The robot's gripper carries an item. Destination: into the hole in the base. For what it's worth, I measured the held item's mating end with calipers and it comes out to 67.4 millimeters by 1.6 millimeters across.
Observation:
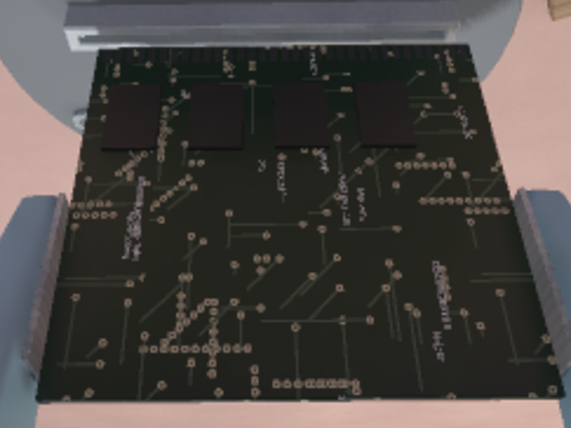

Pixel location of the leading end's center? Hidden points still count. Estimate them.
(282, 47)
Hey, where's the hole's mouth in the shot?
(261, 38)
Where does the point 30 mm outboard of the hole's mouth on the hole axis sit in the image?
(264, 176)
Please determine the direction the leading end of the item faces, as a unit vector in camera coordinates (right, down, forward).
[0.00, -0.81, 0.59]
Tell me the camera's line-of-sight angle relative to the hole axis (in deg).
46
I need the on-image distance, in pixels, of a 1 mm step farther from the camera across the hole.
3.8
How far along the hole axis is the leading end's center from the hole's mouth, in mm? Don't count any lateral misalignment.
1.9 mm
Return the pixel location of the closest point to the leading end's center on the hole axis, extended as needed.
(261, 45)
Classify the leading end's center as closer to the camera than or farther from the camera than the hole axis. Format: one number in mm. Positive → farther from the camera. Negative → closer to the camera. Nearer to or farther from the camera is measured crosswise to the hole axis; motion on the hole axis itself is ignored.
0.7
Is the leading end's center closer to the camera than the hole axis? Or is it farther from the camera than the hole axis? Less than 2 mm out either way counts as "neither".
neither
